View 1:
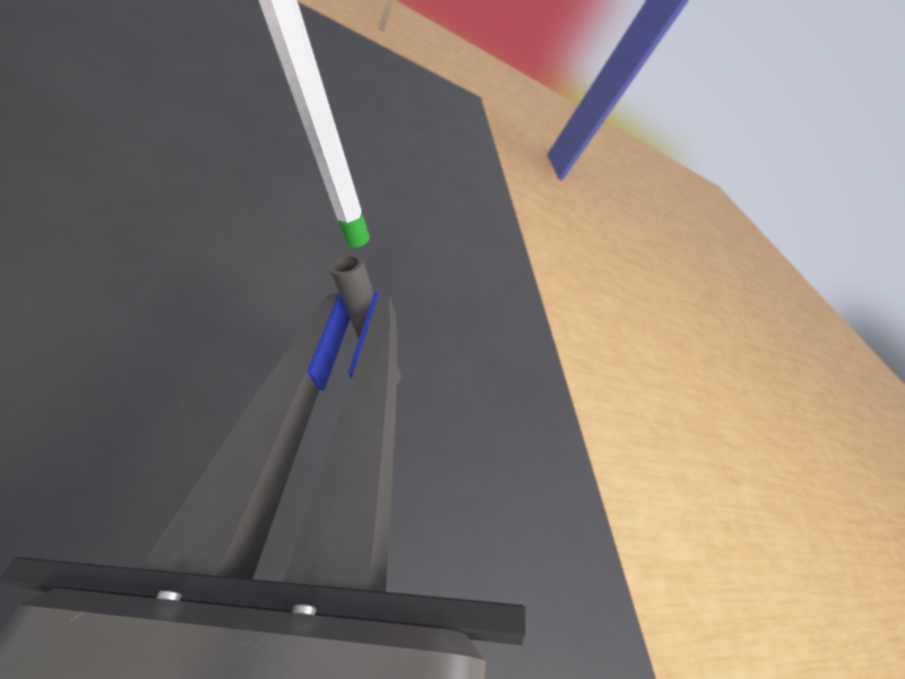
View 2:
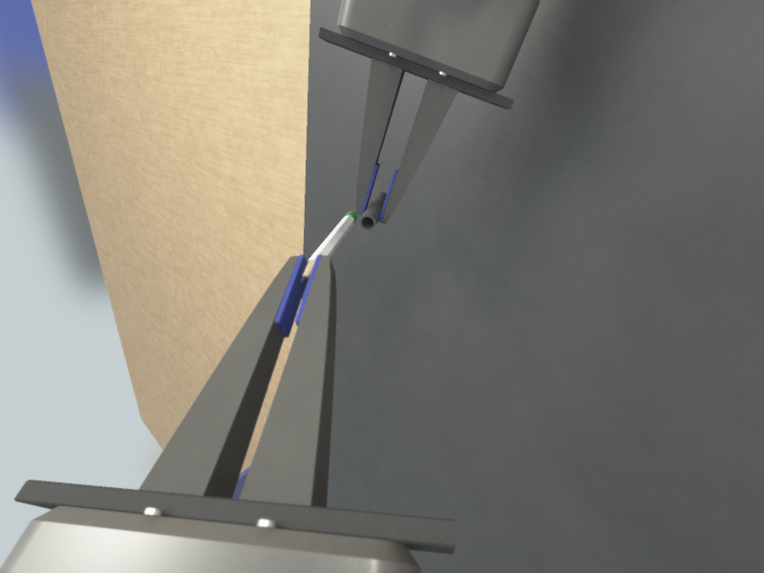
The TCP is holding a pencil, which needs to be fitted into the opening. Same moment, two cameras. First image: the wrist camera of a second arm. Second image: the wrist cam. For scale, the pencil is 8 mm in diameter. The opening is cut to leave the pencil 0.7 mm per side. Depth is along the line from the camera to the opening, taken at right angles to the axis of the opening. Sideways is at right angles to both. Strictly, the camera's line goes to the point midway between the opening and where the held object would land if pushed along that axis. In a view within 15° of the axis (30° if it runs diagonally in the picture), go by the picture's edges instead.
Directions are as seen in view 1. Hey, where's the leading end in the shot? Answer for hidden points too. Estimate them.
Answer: (358, 242)

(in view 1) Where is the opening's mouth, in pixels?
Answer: (345, 263)

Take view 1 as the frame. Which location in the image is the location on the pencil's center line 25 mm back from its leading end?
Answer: (334, 170)

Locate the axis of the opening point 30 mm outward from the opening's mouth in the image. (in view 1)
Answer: (318, 189)

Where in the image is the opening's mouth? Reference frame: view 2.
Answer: (367, 223)

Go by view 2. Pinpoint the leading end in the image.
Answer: (352, 216)

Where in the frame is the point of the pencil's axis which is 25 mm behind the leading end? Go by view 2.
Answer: (343, 227)

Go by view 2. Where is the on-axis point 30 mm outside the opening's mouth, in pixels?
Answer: (359, 237)

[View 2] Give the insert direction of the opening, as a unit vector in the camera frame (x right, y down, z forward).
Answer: [0.13, -0.48, 0.87]

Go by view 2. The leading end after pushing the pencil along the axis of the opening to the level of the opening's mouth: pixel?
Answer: (356, 210)

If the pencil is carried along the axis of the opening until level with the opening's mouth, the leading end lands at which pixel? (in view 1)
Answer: (369, 274)

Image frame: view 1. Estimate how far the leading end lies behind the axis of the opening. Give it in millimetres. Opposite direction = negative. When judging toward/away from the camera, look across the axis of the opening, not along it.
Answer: -11

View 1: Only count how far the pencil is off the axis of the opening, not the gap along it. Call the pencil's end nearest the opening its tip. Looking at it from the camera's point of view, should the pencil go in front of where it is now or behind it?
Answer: behind

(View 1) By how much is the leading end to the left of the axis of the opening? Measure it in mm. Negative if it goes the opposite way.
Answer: -7

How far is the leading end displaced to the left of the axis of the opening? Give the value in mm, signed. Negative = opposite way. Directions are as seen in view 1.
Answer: -7

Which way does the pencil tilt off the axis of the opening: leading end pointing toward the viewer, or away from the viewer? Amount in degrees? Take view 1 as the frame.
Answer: 1° away
